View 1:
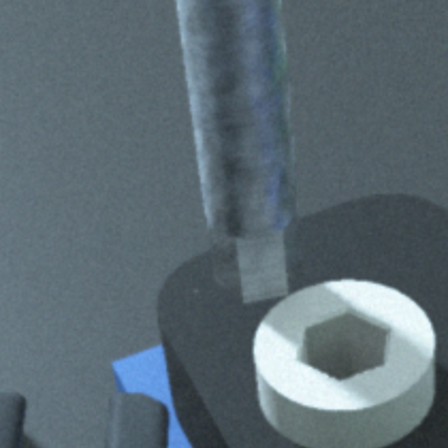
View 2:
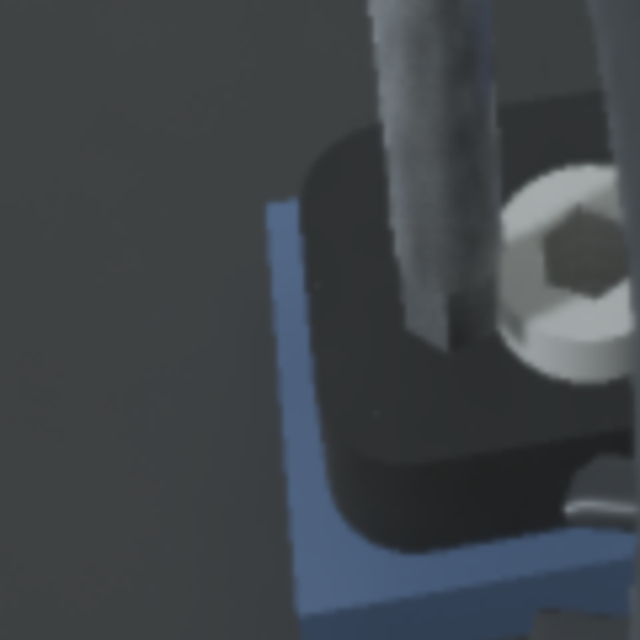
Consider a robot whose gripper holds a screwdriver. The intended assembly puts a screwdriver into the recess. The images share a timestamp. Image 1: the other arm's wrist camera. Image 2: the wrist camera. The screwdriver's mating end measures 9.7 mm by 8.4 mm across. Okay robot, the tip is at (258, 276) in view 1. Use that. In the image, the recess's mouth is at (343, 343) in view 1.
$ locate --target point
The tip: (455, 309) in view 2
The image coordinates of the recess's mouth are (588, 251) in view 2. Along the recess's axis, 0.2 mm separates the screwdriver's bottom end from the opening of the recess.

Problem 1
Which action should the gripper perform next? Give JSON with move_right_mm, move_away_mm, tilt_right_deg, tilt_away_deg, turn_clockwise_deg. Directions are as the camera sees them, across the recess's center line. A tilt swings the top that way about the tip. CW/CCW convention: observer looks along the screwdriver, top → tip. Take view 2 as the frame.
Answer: {"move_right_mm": 12.8, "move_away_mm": 5.2, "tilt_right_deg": 0, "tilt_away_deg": 0, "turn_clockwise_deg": -12}
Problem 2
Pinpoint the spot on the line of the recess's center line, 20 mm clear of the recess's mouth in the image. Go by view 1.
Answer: (335, 196)
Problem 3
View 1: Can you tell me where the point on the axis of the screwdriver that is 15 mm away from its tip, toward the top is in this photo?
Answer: (247, 169)
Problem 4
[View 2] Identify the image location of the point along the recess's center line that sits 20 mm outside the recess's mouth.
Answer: (585, 121)
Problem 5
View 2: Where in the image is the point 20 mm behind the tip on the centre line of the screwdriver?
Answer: (444, 180)
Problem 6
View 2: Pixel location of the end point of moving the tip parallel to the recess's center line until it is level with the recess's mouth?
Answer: (455, 310)
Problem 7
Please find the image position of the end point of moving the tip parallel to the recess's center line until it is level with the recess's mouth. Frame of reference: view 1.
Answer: (259, 277)
